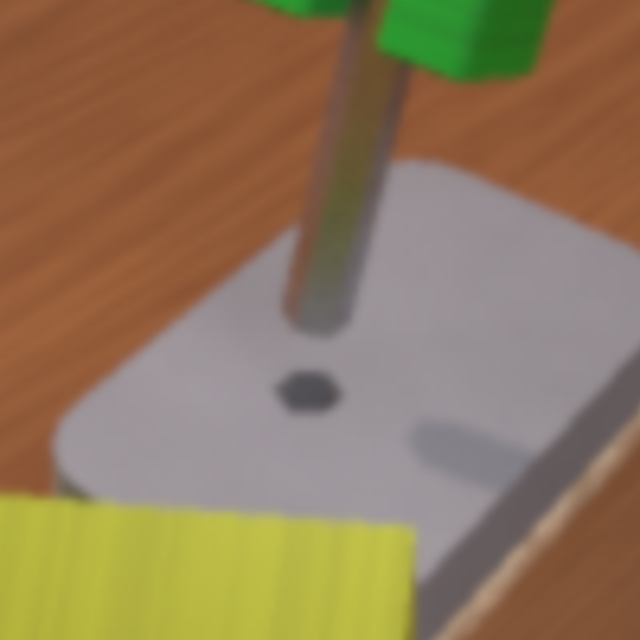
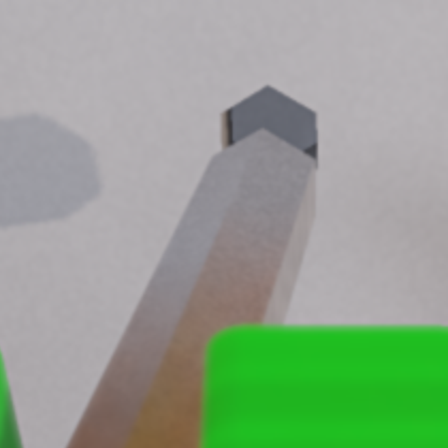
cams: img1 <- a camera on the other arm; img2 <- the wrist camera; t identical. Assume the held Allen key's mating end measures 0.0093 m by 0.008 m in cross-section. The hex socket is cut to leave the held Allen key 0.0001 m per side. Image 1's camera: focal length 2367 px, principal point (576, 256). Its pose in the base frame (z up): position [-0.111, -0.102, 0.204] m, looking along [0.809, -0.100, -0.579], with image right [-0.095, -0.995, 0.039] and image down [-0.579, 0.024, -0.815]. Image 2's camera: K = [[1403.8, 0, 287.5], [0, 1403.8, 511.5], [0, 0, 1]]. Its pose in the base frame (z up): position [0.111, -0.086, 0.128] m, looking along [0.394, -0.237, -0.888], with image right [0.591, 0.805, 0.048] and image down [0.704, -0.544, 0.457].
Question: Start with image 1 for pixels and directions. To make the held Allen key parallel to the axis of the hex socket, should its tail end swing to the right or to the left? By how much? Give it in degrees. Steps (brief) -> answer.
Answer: Leading end at (314, 319)
30 mm back along its center line: (360, 128)
If it were straight, that would be at (327, 131)
The difference has a component of 33.0 px to the right
At about 8.23 px/mm, that's 33.0 / 8.23 = 4.0 mm
Its tail end leans asin(4.0 / 30) = 8° that way, so its leading end points to the left
Answer: 8° left
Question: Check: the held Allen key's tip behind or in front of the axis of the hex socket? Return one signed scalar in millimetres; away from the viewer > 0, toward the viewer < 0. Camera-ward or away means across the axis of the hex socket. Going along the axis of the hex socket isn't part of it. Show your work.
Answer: Image 1: leading end at (314, 319), hex socket at (309, 392)
Image 2: leading end at (265, 184), hex socket at (269, 141)
Let g be the gap along the axis, d the offset away from image 1's camera, and s the offset to the right in image 1
s ≈ 0.1 mm
In image 1 it looks 9.4 mm out along the axis: 0.75 g + 0.67 d = 9.4
In image 2 it looks 0.5 mm across the axis (right is positive): 0.75 d - 0.66 s = 0.5
Solving: g = 11.9 mm, d = 0.8 mm
Answer: 0.8
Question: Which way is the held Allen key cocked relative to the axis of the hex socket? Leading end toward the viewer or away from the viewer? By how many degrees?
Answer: 3° toward
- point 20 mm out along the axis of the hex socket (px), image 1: (317, 274)
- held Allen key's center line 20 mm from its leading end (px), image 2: (222, 293)
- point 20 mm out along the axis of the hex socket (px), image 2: (253, 203)
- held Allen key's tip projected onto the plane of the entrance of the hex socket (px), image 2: (273, 149)
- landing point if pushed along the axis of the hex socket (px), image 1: (309, 388)
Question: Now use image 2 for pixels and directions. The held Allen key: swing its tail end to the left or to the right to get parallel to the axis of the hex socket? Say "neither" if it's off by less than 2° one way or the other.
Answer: right
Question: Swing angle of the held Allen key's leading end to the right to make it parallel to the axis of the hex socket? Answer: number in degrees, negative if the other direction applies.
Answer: -5
